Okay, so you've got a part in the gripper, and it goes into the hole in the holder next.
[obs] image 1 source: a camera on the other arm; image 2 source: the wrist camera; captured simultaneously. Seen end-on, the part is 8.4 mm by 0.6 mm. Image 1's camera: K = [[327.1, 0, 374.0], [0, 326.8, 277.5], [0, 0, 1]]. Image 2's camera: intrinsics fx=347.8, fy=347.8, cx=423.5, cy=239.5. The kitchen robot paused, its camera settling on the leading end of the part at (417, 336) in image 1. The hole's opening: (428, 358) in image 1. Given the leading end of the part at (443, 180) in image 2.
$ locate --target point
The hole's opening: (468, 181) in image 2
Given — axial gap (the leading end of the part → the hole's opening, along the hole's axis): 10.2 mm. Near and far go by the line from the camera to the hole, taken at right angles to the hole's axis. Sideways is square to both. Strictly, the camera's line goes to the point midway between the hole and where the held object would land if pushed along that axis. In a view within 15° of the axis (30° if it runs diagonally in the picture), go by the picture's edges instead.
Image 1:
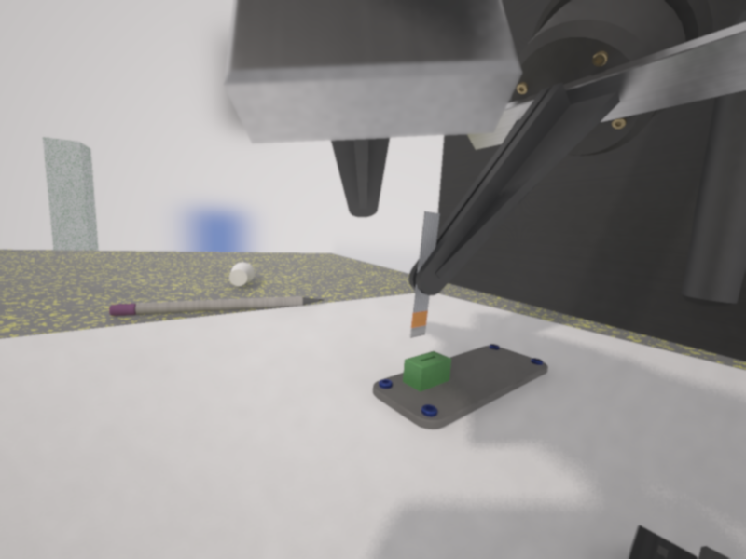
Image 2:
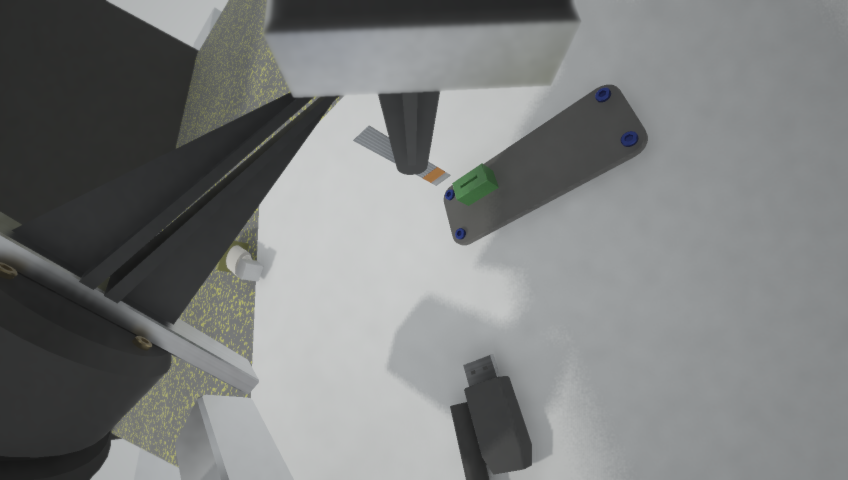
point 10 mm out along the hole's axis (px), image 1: (430, 334)
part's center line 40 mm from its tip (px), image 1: (429, 233)
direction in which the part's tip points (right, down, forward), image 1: [-0.09, 0.98, 0.15]
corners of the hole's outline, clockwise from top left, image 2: (460, 185), (476, 175), (477, 177), (461, 187)
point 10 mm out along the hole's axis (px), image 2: (455, 173)
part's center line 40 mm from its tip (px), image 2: (377, 142)
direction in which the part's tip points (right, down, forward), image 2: [0.64, 0.21, 0.74]
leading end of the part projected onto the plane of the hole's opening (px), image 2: (457, 187)
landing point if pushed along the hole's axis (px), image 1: (415, 361)

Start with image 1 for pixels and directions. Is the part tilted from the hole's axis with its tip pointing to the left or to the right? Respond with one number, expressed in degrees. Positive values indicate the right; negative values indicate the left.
-2

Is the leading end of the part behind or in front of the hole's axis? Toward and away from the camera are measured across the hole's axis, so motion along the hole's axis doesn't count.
in front

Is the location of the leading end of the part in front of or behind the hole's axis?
in front

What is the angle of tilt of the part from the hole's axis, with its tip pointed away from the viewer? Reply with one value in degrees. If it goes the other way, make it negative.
-1

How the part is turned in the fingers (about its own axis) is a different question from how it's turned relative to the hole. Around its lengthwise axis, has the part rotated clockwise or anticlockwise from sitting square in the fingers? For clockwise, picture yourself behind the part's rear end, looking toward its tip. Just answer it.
anticlockwise

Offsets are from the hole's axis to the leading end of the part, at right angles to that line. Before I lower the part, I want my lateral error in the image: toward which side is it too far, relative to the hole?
The left.

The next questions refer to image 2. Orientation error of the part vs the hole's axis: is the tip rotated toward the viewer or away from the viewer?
away
